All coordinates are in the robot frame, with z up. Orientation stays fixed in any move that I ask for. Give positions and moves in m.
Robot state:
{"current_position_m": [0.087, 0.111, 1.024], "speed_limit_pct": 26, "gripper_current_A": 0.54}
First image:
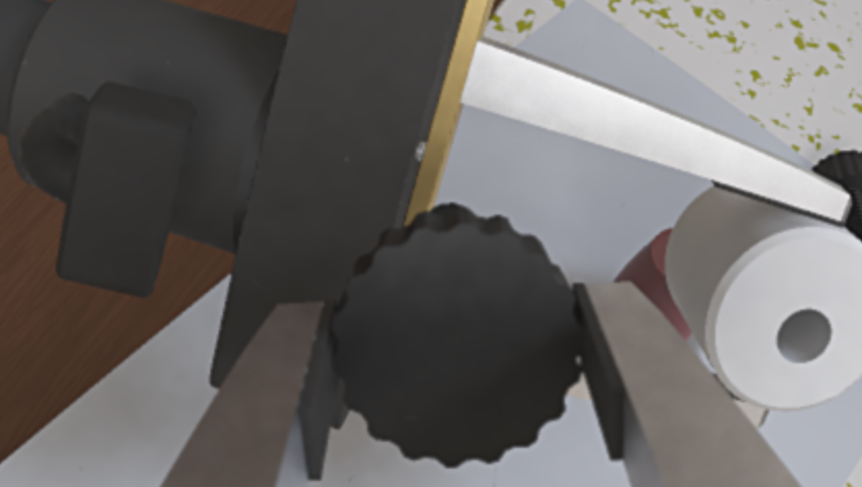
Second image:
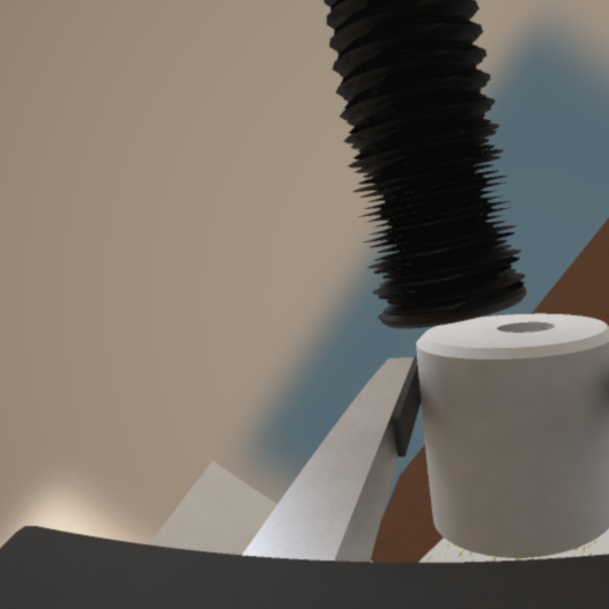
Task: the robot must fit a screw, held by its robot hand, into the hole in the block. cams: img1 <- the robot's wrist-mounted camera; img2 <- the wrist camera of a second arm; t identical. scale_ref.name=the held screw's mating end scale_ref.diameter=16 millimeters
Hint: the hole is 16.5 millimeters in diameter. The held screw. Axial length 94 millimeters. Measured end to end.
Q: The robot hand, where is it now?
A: [0.087, 0.111, 1.024]
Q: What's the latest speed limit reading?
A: 26%
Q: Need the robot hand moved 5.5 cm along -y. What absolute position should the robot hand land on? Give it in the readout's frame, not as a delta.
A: [0.087, 0.056, 1.024]
